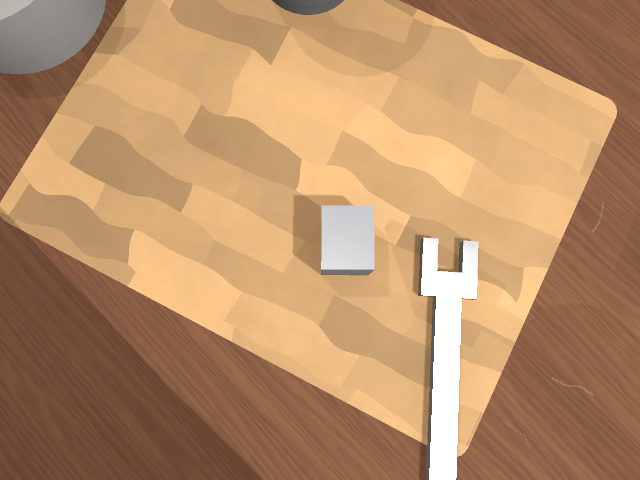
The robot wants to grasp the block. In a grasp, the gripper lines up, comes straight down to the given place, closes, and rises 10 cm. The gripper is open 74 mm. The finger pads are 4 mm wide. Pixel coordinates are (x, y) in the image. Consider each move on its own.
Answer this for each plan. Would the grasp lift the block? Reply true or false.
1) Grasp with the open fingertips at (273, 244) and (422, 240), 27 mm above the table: true
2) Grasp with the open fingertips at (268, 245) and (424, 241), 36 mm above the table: false
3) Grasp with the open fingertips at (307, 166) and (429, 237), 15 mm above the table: false
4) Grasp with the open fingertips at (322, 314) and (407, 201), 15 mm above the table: false
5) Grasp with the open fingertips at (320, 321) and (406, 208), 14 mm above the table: false
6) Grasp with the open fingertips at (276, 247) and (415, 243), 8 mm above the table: true
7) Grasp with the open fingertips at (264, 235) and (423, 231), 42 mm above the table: false
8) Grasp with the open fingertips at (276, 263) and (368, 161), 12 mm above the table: false
